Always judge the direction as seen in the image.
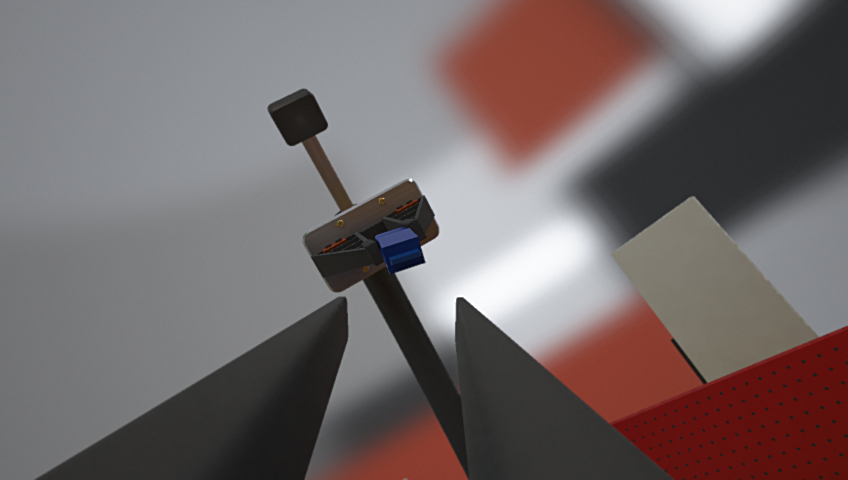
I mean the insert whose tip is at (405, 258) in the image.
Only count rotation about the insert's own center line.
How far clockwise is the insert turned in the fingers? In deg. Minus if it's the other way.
11
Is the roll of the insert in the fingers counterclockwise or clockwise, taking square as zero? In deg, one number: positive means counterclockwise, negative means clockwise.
-11
